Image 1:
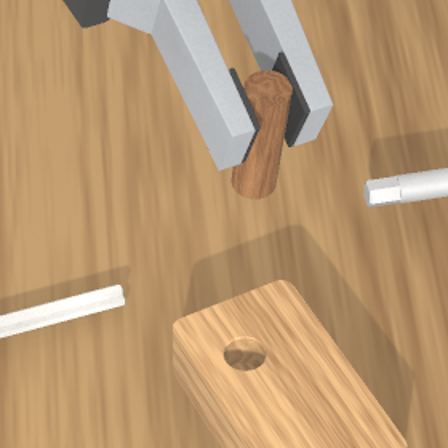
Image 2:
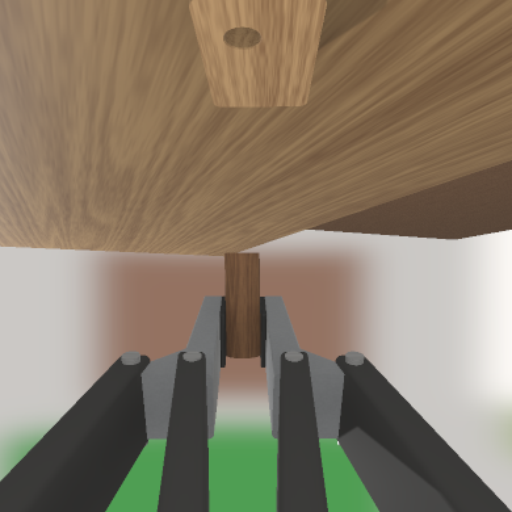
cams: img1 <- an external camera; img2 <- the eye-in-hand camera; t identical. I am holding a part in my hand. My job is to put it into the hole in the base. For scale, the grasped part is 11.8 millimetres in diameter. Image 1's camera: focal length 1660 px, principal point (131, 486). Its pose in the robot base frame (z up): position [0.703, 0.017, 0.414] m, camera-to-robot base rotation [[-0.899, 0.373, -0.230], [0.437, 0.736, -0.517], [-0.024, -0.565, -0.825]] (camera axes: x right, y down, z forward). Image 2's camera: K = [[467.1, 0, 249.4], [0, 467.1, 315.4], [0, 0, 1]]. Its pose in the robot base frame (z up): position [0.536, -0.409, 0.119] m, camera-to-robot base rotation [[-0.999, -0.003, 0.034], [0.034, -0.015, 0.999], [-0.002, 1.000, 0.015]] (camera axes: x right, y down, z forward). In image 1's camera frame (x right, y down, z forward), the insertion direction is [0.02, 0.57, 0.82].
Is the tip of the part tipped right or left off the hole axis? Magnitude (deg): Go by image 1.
left, 4°
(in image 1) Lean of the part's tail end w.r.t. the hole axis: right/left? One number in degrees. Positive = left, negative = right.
-4
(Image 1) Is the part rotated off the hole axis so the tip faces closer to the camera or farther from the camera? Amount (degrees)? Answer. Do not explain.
farther, 5°
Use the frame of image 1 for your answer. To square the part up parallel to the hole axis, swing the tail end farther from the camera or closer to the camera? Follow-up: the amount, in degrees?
farther, 5°
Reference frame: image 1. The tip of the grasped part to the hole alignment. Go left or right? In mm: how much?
0 mm
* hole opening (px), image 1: (244, 353)
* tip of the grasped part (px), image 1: (253, 181)
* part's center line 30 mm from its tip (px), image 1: (266, 102)
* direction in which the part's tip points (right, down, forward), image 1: [-0.04, 0.49, 0.87]
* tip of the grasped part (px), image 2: (241, 252)
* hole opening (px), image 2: (242, 38)
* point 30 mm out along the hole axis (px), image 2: (242, 129)
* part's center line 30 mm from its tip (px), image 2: (243, 340)
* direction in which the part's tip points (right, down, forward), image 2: [-0.01, -0.99, -0.12]
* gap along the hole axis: 71 mm
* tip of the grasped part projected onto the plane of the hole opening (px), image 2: (242, 39)
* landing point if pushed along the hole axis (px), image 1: (244, 353)
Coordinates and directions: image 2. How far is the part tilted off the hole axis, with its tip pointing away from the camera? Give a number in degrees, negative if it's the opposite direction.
-6
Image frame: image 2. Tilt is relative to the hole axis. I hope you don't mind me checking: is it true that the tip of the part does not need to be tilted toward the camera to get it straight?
Yes
